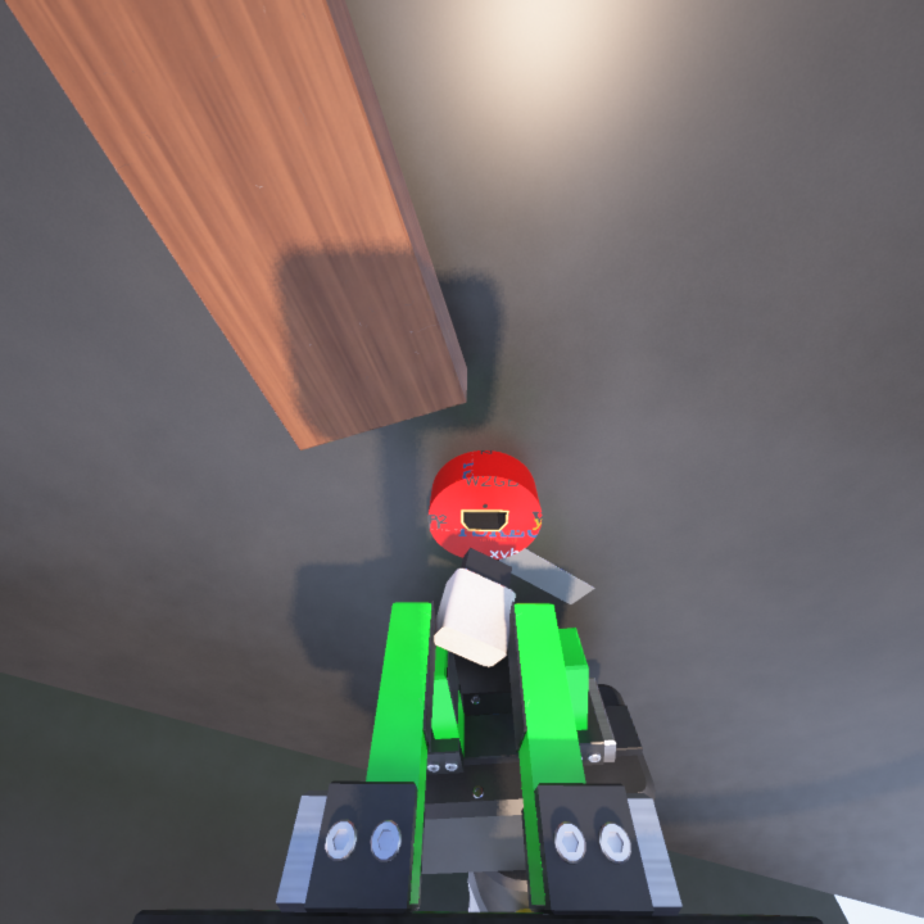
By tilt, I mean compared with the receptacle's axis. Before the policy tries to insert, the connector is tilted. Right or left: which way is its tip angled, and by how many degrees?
Right, 12 degrees

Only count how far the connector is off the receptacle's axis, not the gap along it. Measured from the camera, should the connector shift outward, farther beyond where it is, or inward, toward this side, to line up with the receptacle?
Inward

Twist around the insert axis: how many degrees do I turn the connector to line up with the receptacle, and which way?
24°, counterclockwise

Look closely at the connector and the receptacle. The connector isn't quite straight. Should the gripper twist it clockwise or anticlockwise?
anticlockwise

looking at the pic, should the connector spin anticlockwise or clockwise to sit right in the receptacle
anticlockwise

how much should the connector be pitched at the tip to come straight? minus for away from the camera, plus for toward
-4°

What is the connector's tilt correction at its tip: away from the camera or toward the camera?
The tip needs 4° away from the camera.
